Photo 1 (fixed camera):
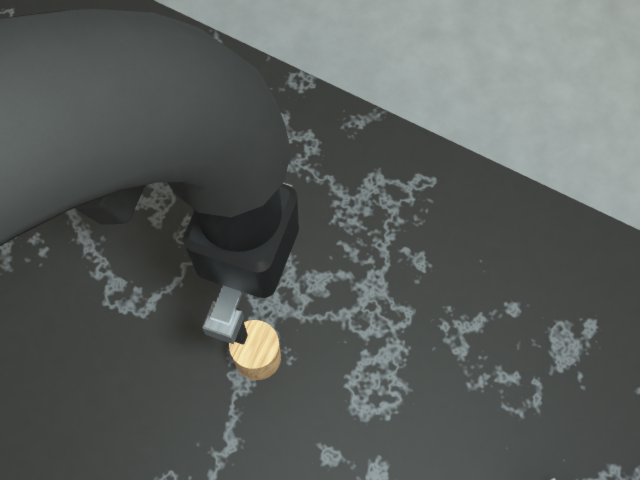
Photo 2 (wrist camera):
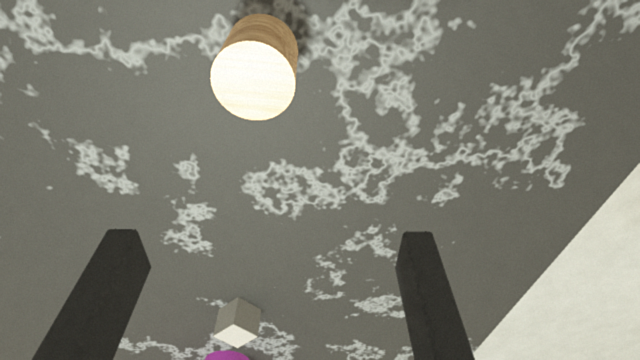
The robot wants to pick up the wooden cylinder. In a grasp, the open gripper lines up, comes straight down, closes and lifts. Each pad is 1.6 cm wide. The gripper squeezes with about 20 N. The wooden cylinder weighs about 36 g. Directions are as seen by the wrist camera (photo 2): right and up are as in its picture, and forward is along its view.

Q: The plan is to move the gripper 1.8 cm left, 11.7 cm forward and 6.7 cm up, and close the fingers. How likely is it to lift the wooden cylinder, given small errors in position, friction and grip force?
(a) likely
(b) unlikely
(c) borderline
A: b

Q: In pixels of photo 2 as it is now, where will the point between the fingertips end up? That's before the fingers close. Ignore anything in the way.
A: (266, 97)

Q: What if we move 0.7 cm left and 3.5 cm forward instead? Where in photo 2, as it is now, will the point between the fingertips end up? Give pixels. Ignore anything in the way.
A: (267, 229)

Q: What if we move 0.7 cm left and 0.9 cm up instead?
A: (250, 214)
